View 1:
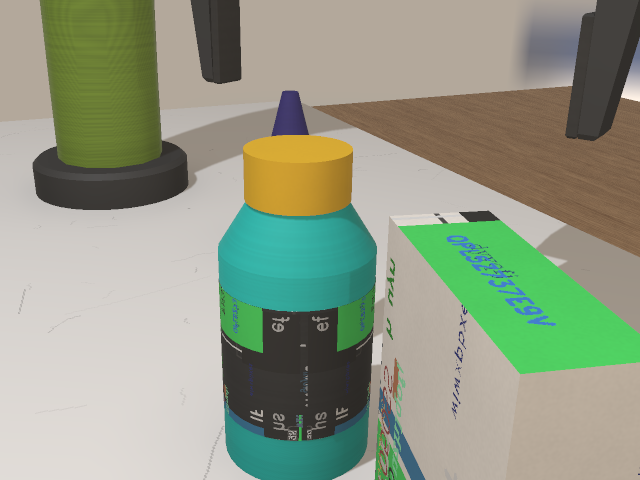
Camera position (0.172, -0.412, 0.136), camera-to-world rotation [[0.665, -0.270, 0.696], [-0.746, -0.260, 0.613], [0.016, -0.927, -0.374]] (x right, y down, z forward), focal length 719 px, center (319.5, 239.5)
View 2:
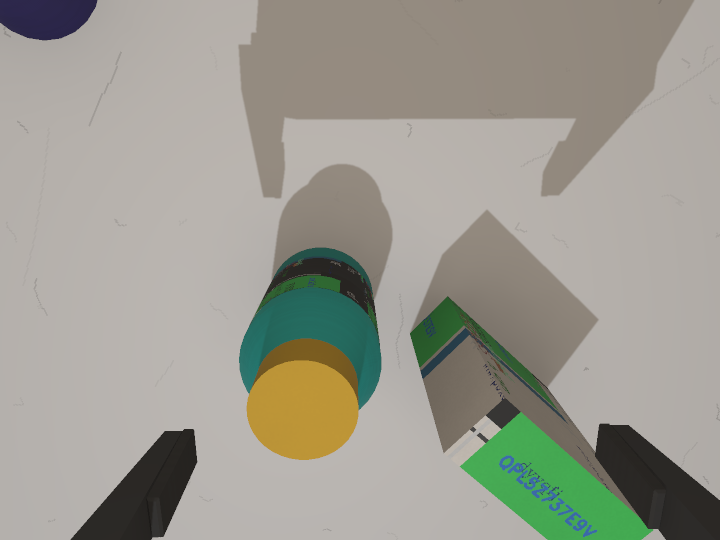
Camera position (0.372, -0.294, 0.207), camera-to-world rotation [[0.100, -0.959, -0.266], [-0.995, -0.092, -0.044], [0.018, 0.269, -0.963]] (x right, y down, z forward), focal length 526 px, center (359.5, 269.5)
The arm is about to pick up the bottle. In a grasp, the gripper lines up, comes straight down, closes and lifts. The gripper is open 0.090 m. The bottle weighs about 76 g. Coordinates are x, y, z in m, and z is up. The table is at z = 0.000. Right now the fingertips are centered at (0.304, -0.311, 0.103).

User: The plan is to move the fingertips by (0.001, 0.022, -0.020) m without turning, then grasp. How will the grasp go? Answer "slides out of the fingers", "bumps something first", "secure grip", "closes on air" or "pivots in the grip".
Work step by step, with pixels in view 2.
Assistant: Open fingertips: (132, 389) and (479, 385)
Their height above the table: 0.083 m
Way in: clear.
The fingers overlap it by 0.006 m from their tips.
Width at the pads: 0.027 m
Once gripped, the pads press on it head-on.
Weight: about 76 g
Center of mass: (315, 334), 0.003 m horizontally from the middle of where it's gripped
The pads can hold that.
Answer: secure grip

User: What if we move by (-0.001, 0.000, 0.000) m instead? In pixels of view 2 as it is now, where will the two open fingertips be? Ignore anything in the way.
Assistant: (196, 448) and (595, 442)

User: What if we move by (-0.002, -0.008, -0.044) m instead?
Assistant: (262, 366) and (555, 363)

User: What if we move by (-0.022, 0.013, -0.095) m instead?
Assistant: (228, 352) and (448, 350)

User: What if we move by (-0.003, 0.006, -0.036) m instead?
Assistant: (209, 379) and (517, 375)
